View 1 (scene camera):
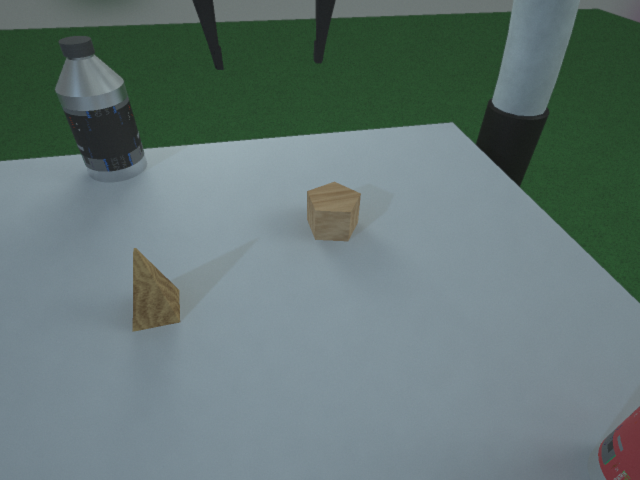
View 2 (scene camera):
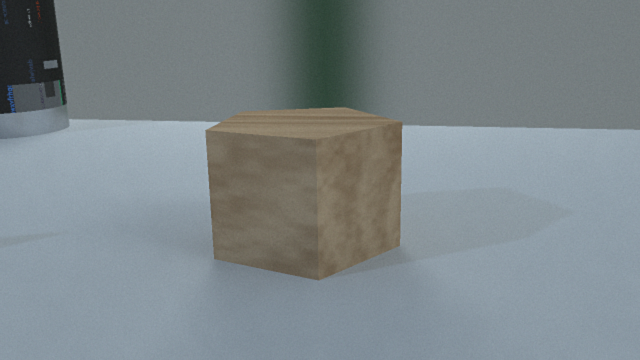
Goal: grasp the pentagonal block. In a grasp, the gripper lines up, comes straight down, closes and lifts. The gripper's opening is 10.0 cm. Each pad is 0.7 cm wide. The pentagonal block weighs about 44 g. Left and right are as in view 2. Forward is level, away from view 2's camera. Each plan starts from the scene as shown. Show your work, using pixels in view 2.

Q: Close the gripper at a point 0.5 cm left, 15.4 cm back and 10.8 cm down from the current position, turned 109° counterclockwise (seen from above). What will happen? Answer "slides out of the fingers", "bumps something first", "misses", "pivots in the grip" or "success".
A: Open fingertips: (241, 166) and (257, 280)
Their height above the table: 1.5 cm
Way in: clear.
The fingers overlap it by 2.3 cm from their tips.
Width at the pads: 3.9 cm
Once gripped, the pads press on it about 20° from head-on.
Weight: about 44 g
Center of mass: (303, 182), 1.8 cm horizontally from the middle of where it's gripped
The pads can hold that.
Answer: success

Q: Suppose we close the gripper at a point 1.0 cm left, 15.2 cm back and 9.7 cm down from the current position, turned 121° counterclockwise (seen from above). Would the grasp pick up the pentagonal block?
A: Open fingertips: (197, 135) and (276, 218)
Their height above the table: 2.6 cm
Way in: clear.
The fingers overlap it by 1.1 cm from their tips.
They meet a corner or a slope.
That's too steep for friction to hold.
Answer: No

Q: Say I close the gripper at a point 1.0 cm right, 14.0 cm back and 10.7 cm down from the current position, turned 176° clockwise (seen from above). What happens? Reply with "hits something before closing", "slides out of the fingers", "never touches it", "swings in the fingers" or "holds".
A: Open fingertips: (143, 187) and (470, 191)
Their height above the table: 1.6 cm
Way in: clear.
The fingers overlap it by 2.2 cm from their tips.
Width at the pads: 5.1 cm
Once gripped, the pads press on it about 20° from head-on.
Weight: about 44 g
Center of mass: (303, 182), 0.3 cm horizontally from the middle of where it's gripped
The pads can hold that.
Answer: holds

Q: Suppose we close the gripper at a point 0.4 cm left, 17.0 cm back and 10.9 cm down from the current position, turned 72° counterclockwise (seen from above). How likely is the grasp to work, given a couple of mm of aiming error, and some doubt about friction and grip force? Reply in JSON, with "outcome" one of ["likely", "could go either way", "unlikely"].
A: Open fingertips: (86, 311) and (329, 181)
Their height above the table: 1.4 cm
Way in: a finger hits the pentagonal block at (317, 111).
Answer: {"outcome": "unlikely"}

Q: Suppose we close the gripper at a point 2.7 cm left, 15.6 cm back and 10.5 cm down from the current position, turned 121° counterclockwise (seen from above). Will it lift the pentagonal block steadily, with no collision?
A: Open fingertips: (148, 162) and (191, 266)
Their height above the table: 1.8 cm
Way in: clear.
Between the pads: nothing. They close 0.8 cm to the side of it.
Answer: No
